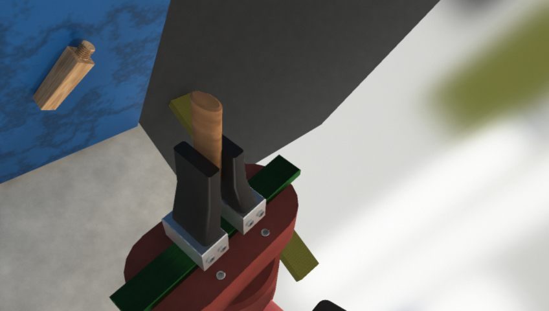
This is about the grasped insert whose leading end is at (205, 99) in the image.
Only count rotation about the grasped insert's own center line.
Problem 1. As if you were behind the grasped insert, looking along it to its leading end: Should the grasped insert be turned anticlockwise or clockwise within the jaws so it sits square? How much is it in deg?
Anticlockwise, 8 deg
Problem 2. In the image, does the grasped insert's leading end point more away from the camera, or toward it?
Toward
